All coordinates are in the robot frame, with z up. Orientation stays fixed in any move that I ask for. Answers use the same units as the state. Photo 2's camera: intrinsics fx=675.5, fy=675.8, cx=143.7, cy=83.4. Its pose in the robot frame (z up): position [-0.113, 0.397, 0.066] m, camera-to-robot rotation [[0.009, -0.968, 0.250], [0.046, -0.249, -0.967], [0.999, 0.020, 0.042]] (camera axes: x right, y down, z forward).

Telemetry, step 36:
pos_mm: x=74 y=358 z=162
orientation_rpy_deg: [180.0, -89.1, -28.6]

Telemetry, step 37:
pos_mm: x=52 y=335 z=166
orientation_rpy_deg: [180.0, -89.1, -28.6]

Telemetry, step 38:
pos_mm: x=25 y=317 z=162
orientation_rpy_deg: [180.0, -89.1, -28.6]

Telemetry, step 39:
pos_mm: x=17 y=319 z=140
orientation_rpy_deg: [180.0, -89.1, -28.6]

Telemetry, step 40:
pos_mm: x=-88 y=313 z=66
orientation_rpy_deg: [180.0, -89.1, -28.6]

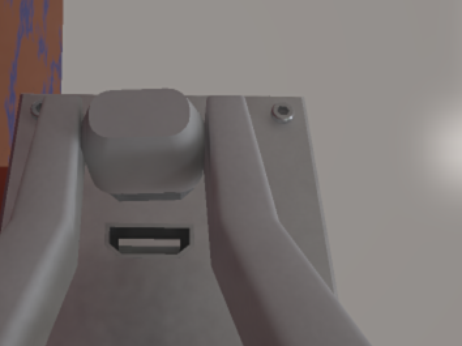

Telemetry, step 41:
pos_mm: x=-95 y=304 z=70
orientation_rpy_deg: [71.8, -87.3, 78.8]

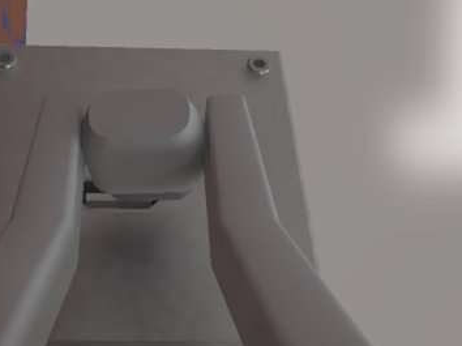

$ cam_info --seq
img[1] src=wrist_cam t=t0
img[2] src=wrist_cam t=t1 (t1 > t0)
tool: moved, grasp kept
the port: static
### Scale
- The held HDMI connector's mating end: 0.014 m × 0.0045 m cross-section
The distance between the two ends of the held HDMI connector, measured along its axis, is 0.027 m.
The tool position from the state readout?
x=-95 y=304 z=70
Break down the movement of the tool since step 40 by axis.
x=-7 y=-9 z=4
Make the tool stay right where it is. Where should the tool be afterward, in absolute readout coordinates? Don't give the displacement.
x=-95 y=304 z=70
